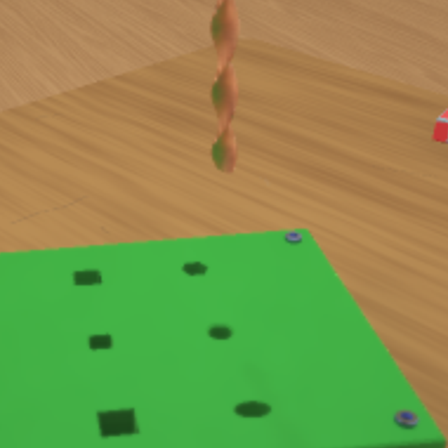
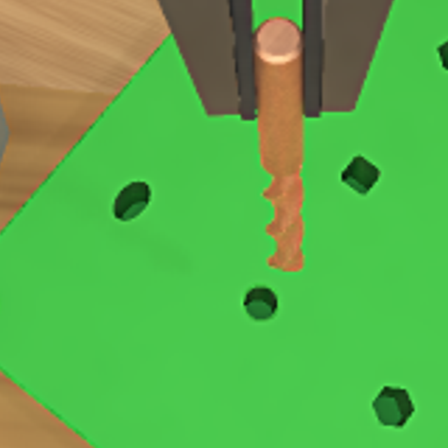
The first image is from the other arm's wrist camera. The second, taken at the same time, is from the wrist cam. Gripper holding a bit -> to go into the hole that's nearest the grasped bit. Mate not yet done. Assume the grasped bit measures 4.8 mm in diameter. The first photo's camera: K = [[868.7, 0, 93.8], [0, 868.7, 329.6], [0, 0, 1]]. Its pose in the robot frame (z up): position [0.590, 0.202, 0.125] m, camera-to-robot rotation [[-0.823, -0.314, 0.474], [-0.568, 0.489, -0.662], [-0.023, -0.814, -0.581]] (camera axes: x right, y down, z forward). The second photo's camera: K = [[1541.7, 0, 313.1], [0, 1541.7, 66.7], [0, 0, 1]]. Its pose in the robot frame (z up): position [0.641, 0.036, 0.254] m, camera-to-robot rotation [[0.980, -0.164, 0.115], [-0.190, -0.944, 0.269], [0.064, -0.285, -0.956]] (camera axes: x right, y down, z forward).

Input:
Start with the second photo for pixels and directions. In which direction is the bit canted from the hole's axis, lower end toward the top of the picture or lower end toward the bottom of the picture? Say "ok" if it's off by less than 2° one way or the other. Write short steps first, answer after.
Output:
Lower end at (285, 263)
50 mm back along its center line: (280, 103)
If it were straight, that would be at (308, 180)
The difference has a component of 79.0 px toward the top of the picture
At about 9.72 px/mm, that's 79.0 / 9.72 = 8.1 mm
Its upper end leans asin(8.1 / 50) = 9° that way, so its lower end points toward the bottom of the picture
So: down
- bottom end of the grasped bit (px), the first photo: (223, 167)
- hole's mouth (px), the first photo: (220, 331)
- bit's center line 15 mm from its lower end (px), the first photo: (224, 95)
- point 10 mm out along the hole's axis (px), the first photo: (223, 291)
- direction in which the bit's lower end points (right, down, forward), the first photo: [0.10, 0.71, 0.70]
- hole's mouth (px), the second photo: (260, 302)
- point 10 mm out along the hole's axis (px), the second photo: (263, 292)
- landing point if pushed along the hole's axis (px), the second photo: (274, 302)
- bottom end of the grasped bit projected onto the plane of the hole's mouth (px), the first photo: (212, 327)

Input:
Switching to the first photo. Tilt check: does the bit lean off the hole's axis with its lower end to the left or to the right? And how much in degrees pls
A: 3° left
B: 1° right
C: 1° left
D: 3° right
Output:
D

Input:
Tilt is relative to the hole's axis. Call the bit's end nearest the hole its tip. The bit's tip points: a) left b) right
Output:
b

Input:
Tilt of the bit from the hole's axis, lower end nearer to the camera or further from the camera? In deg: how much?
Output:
9° further
